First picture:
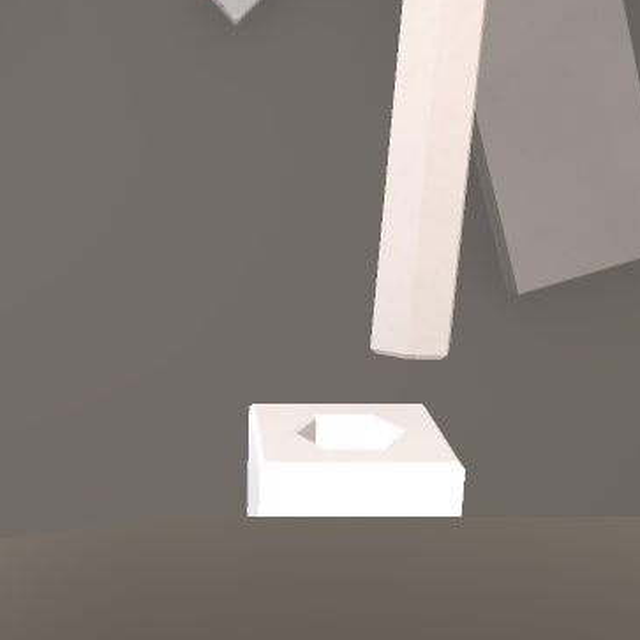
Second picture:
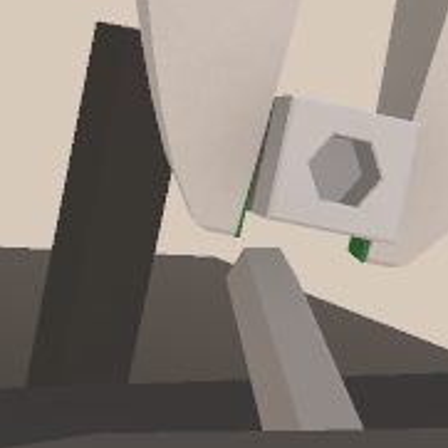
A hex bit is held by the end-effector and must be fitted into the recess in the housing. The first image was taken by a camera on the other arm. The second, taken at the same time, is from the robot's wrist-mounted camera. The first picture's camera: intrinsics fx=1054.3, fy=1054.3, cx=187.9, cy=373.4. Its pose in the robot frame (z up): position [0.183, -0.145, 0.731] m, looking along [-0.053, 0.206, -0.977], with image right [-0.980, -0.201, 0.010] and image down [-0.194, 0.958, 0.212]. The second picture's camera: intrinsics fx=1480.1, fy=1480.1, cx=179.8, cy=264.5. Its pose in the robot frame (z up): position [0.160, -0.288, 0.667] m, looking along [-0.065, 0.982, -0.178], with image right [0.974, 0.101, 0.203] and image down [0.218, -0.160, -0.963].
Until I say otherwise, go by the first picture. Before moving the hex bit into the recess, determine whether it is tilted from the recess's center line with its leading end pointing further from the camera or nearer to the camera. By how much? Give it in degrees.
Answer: Nearer, 8°

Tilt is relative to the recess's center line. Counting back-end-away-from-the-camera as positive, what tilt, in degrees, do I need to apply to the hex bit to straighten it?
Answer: -8 degrees

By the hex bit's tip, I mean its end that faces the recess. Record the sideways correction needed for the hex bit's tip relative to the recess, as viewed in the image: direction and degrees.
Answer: Right, 2°

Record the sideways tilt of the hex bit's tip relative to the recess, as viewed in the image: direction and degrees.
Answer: Left, 2°

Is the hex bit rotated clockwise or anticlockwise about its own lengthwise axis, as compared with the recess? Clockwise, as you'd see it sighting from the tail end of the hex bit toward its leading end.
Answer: Anticlockwise

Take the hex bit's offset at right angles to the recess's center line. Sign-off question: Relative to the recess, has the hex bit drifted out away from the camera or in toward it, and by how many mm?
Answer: Out away from the camera, 14.0 mm

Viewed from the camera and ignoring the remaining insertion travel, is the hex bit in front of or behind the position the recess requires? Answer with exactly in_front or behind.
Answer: behind
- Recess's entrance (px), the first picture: x=348, y=430
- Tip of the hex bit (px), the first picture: x=409, y=354
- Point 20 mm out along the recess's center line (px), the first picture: x=361, y=172
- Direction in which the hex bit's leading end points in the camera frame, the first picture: [-0.06, 0.98, 0.17]
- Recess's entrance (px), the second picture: x=345, y=171
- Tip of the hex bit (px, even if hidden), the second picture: x=261, y=276
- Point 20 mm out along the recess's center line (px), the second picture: x=392, y=180
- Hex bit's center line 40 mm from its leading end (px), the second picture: x=300, y=391
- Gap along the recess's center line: 2.4 mm
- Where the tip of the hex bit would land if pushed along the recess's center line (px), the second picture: x=257, y=273
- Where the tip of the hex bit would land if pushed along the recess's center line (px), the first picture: x=407, y=379
